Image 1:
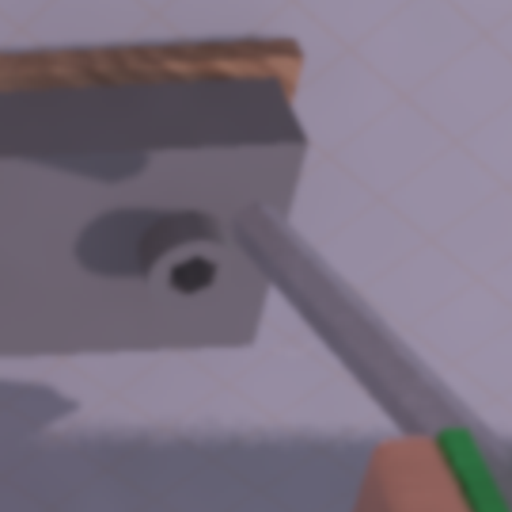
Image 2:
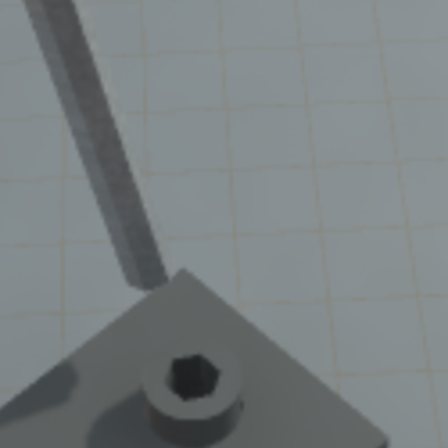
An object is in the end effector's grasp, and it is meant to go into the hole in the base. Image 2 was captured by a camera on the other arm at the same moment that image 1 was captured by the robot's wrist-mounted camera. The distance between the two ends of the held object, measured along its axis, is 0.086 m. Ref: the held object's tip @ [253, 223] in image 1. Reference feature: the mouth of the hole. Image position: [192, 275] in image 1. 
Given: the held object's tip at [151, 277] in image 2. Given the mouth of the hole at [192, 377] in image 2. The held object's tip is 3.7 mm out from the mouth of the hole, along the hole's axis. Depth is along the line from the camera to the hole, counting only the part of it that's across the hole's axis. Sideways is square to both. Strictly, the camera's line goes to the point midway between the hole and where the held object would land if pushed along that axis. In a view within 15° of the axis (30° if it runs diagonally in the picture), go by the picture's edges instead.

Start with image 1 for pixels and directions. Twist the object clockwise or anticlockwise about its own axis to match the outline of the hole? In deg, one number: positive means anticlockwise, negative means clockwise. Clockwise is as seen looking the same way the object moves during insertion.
-6

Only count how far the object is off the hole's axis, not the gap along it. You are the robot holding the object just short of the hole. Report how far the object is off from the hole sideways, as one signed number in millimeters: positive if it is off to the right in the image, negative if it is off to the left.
+8.6 mm

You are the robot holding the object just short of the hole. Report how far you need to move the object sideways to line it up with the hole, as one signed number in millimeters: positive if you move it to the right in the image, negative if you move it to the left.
-8.6 mm

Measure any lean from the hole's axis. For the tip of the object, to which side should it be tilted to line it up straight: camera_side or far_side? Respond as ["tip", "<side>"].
["tip", "camera_side"]

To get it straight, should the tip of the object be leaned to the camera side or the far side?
Lean it 17° to the camera side.

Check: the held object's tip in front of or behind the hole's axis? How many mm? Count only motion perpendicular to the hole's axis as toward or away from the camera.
in front, 8.0 mm

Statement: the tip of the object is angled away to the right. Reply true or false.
false

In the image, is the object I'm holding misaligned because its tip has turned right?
No

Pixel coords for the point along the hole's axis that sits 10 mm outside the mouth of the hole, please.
[212, 330]

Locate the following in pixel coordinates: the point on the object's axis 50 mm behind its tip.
[425, 409]

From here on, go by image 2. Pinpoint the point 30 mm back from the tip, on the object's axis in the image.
[70, 43]

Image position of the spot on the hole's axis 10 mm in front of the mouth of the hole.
[189, 324]

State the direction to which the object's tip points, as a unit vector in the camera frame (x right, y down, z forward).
[0.26, 0.71, 0.65]

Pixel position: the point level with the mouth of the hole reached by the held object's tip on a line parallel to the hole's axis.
[153, 297]

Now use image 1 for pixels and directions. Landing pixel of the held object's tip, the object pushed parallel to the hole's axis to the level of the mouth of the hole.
[245, 203]
